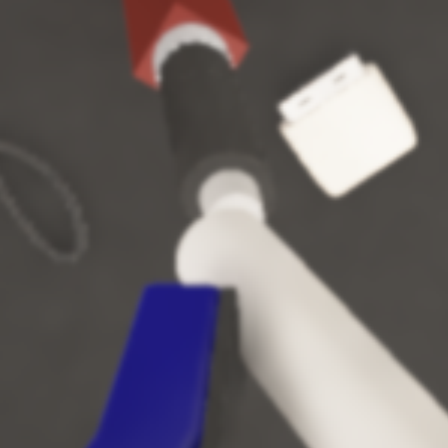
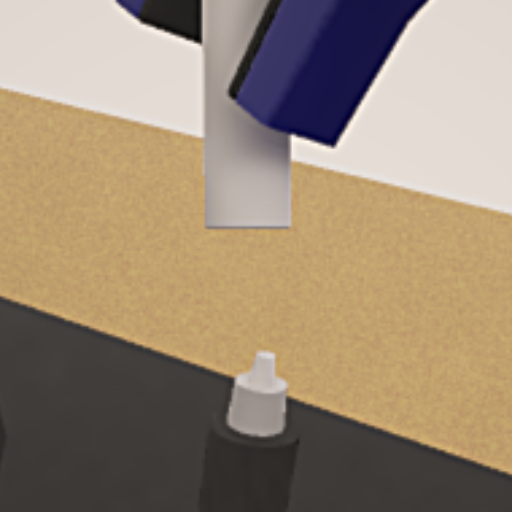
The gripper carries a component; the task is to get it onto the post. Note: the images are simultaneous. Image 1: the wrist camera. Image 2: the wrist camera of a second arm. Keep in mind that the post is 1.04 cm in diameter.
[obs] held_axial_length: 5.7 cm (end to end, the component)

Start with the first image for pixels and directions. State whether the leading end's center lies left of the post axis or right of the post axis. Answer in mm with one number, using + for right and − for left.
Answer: -3.1
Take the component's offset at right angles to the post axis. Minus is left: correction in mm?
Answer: 3.1 mm
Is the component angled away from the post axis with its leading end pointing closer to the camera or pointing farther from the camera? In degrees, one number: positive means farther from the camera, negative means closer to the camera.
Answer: -4
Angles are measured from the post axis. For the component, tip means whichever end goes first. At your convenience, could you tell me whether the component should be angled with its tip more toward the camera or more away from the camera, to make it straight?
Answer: Away
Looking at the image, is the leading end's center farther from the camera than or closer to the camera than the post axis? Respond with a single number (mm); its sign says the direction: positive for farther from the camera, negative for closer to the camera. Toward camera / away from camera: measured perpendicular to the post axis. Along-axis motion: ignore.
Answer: -11.9
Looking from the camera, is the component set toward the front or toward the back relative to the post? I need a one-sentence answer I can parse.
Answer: It is set toward the front.
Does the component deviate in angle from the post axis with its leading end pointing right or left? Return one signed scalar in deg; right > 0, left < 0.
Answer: -16
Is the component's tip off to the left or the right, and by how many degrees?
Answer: The left, 16°
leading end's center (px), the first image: (222, 252)
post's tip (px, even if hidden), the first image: (239, 234)
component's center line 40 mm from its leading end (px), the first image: (366, 419)
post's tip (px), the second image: (265, 354)
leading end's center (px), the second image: (247, 228)
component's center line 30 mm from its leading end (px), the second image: (246, 34)
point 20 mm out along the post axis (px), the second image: (282, 245)
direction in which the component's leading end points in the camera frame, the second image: [0.00, 0.99, 0.13]
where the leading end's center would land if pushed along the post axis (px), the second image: (227, 371)
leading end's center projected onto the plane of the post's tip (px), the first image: (204, 175)
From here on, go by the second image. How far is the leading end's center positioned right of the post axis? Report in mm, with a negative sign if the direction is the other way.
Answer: -6.1
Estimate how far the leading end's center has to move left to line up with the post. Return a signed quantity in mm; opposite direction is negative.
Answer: -6.1
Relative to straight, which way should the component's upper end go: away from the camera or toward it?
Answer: Its upper end should go toward the camera.
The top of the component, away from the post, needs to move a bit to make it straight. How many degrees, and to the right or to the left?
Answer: 9° to the right
